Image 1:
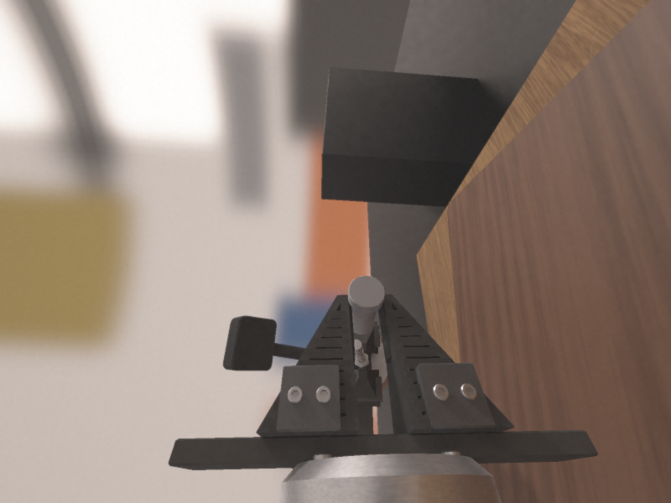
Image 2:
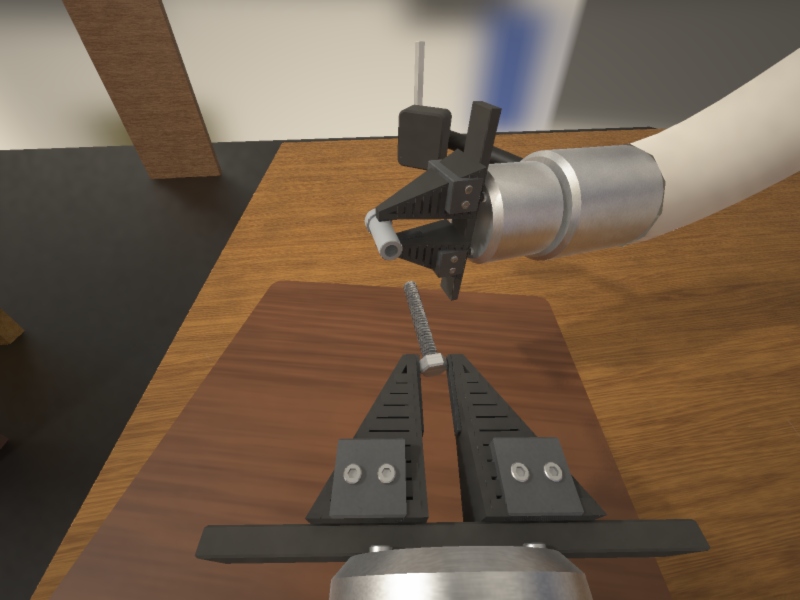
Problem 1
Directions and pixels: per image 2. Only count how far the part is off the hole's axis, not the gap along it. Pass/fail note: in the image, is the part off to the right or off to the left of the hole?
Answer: Off to the right
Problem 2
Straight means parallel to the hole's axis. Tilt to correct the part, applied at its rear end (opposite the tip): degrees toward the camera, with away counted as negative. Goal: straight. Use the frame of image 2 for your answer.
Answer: 7.0°
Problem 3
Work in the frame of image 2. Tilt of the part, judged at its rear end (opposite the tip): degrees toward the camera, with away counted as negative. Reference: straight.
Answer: -7.0°
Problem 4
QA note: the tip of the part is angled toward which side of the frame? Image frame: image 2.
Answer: Right
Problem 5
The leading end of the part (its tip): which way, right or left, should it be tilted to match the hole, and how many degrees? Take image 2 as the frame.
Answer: Left, 6.4°
